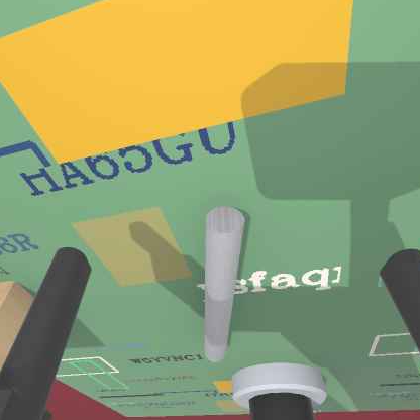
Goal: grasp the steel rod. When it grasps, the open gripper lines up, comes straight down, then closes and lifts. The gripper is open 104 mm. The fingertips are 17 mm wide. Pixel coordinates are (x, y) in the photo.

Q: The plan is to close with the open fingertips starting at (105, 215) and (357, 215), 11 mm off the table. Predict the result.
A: It slips out of the fingers as they lift.
